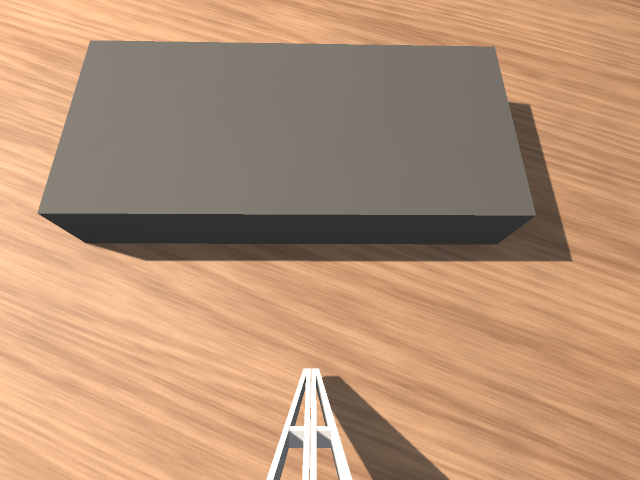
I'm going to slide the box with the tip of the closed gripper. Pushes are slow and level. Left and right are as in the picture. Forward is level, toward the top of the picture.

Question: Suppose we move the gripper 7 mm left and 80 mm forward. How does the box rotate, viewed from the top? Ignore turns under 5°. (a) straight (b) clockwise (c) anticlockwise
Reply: a
